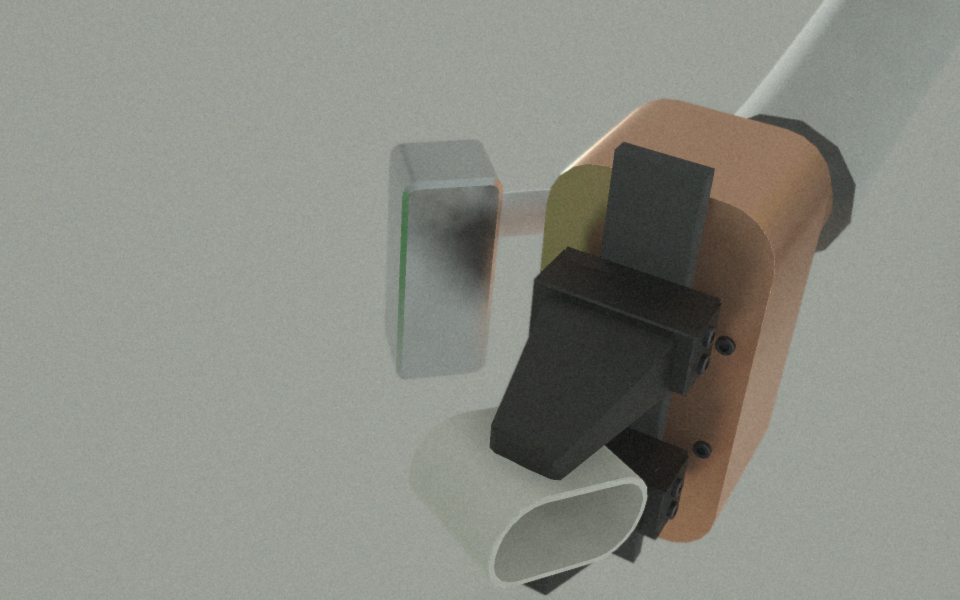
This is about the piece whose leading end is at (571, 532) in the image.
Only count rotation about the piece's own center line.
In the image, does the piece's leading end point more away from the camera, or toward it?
toward
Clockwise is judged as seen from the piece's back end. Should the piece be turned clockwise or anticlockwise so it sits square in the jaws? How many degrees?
clockwise, 14.4 degrees
